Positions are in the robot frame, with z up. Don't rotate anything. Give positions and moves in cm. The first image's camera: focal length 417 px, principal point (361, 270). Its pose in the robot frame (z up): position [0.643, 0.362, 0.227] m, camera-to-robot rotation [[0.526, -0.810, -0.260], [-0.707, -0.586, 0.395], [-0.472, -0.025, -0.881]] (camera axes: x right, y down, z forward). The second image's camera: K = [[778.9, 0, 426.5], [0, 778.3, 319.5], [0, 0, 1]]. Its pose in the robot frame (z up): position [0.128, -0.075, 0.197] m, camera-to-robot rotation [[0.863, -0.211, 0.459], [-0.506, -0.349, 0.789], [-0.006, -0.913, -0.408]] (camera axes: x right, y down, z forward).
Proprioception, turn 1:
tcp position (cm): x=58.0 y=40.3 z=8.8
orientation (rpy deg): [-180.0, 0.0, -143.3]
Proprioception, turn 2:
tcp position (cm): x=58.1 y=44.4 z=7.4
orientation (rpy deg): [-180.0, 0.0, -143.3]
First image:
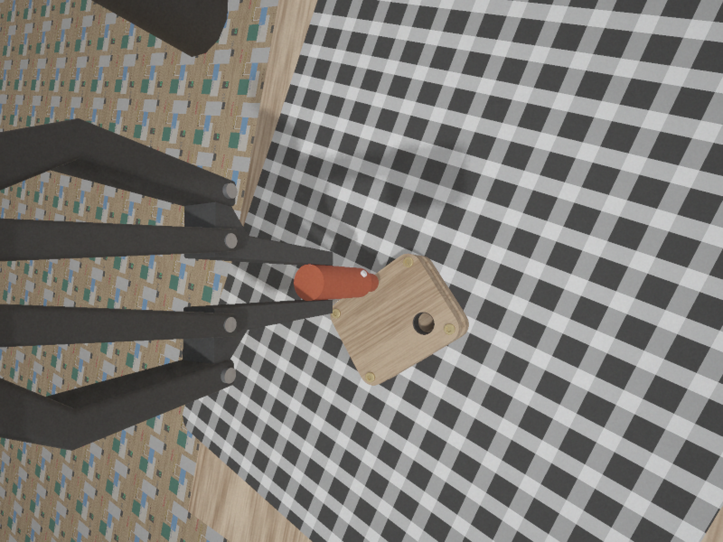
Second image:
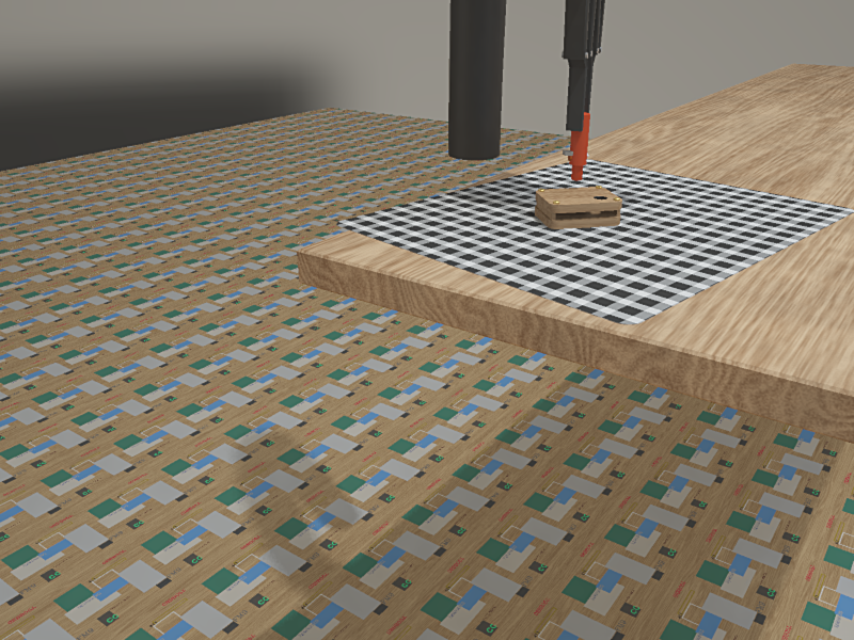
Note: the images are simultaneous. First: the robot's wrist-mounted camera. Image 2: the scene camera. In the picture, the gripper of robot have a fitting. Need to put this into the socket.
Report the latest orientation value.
[-180.0, 0.0, -143.3]
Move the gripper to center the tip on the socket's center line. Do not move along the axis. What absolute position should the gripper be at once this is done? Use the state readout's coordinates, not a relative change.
x=58.0 y=41.0 z=7.4
